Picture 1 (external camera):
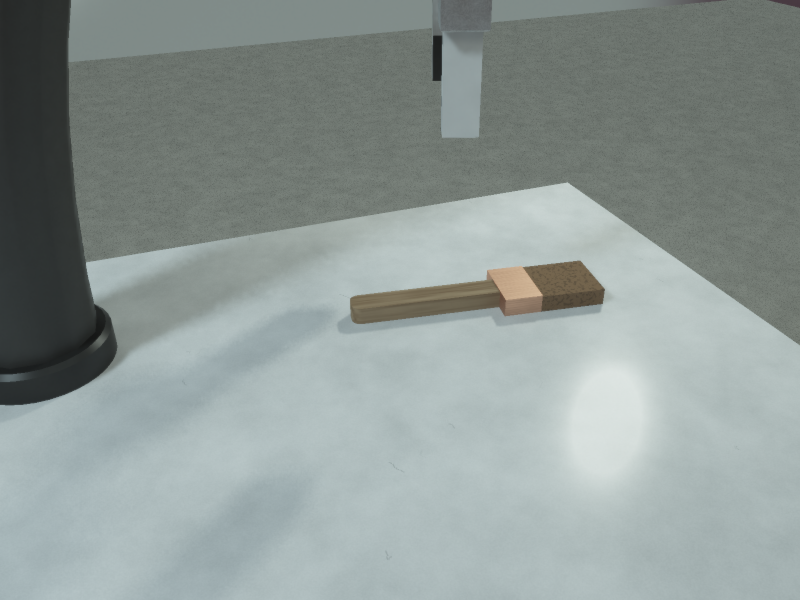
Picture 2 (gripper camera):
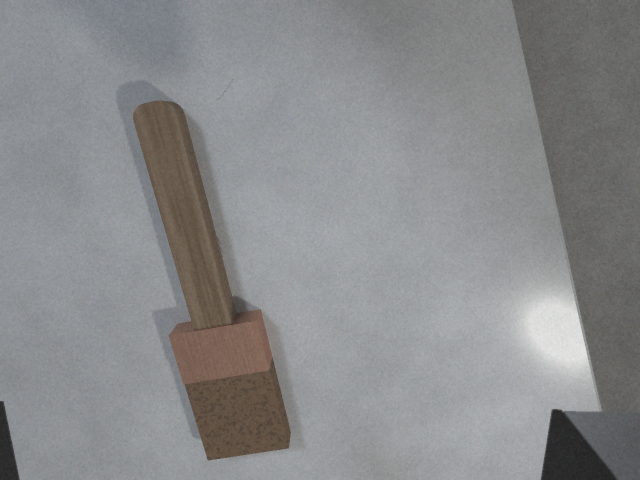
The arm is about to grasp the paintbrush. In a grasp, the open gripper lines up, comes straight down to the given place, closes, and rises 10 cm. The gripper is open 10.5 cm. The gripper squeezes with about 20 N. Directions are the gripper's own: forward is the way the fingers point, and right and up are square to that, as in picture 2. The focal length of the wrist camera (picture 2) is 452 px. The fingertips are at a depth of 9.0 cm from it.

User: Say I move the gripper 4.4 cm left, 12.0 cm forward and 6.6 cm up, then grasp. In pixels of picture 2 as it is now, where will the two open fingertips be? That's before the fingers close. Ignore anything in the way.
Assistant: (77, 111) and (326, 112)

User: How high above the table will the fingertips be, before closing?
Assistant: 0.7 cm

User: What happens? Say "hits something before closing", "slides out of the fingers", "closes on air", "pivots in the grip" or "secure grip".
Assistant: secure grip
